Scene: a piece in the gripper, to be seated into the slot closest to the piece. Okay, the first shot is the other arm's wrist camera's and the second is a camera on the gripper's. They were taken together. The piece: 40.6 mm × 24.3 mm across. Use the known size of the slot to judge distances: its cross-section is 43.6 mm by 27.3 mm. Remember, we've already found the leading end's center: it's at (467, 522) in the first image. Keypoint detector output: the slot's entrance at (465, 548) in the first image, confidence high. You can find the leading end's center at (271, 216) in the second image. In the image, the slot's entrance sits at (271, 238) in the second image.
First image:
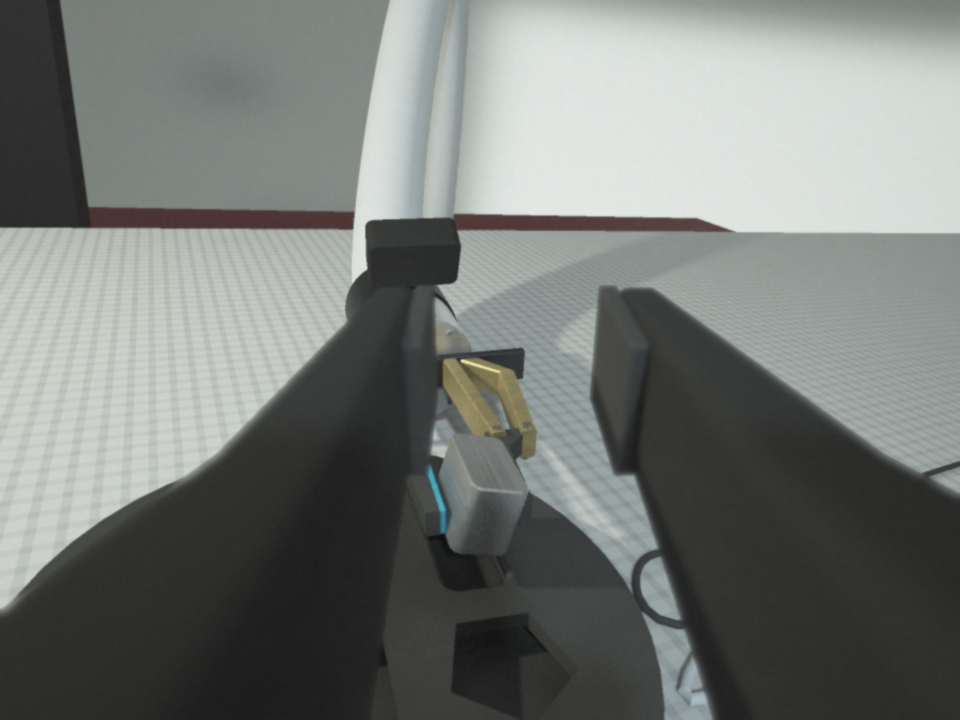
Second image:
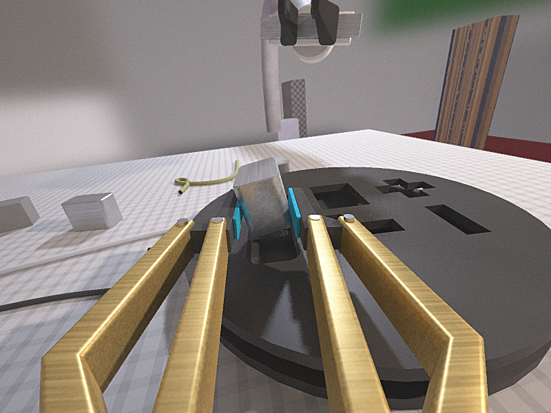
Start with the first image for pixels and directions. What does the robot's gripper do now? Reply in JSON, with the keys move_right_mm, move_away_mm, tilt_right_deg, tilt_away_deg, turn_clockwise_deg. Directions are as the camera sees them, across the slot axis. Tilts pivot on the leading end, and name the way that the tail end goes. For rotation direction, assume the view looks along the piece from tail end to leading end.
{"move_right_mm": 0.5, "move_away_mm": 1.9, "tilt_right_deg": -10, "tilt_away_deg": -4, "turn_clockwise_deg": -1}
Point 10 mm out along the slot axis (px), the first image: (467, 529)
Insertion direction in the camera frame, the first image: [-0.11, 0.90, 0.41]
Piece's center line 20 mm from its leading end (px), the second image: (261, 187)
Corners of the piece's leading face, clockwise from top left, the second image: (254, 207), (286, 199), (292, 227), (252, 238)
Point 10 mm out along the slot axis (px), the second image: (270, 225)
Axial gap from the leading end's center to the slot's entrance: 15.2 mm
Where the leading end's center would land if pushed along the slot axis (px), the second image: (273, 237)
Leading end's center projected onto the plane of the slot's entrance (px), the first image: (463, 551)
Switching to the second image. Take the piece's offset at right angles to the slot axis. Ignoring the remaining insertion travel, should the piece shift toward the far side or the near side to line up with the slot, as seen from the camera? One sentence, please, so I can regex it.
It should shift toward the near side.
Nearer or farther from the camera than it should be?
farther
